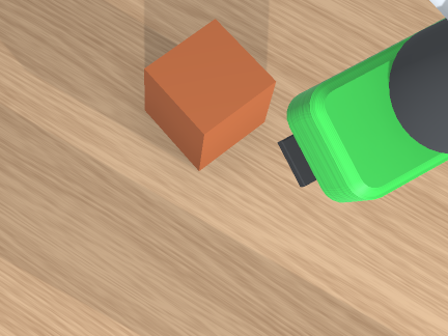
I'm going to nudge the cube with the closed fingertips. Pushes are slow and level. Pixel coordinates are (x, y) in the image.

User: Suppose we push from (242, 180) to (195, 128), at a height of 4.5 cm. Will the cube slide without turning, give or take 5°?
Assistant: No
